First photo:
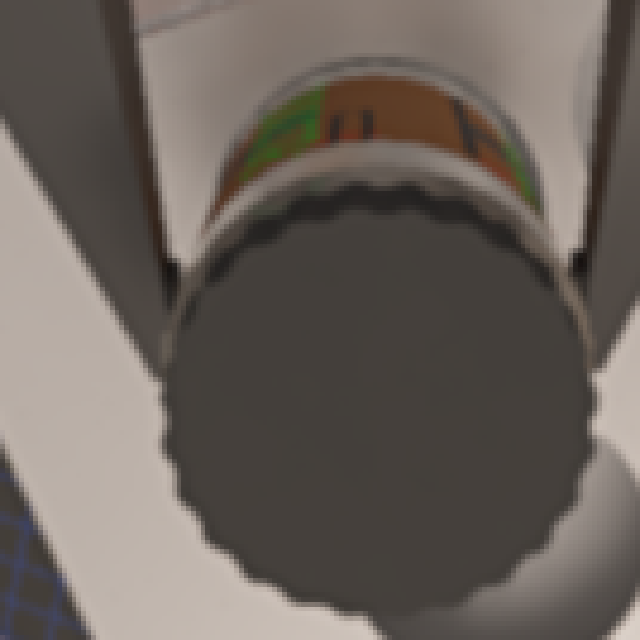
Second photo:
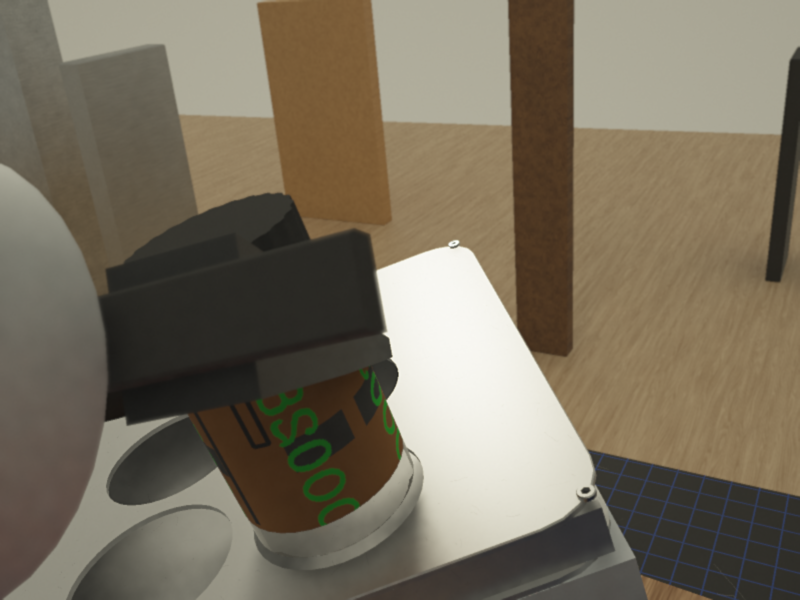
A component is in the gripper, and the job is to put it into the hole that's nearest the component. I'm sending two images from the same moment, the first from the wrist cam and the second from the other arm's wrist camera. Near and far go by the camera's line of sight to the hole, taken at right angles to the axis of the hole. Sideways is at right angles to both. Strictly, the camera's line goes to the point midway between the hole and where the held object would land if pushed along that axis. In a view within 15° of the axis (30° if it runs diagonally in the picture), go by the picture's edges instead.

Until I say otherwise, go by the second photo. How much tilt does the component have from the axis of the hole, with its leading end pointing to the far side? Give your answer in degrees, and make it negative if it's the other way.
0
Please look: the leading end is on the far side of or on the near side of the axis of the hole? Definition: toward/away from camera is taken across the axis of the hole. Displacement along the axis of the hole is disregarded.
near side
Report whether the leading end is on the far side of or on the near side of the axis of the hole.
near side
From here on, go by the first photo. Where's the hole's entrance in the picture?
(380, 225)
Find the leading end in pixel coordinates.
(375, 219)
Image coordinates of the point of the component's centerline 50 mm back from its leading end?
(377, 326)
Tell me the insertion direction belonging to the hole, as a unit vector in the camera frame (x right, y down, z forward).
[-0.02, -0.33, 0.94]
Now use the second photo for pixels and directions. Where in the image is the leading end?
(336, 497)
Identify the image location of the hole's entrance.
(338, 499)
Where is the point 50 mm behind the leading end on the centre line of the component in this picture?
(260, 346)
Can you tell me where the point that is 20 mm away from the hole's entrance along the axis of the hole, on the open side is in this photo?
(310, 442)
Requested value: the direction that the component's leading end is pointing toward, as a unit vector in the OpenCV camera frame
[0.34, 0.84, 0.42]
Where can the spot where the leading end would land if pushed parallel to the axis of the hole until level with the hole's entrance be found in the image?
(339, 502)
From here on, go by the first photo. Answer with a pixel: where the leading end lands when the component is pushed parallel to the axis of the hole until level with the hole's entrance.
(375, 216)
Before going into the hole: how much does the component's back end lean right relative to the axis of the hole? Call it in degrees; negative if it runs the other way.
0
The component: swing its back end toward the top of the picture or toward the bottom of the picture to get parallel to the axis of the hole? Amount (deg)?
0 deg
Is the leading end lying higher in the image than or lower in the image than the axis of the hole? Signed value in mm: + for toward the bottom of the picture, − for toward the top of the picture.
-1.3
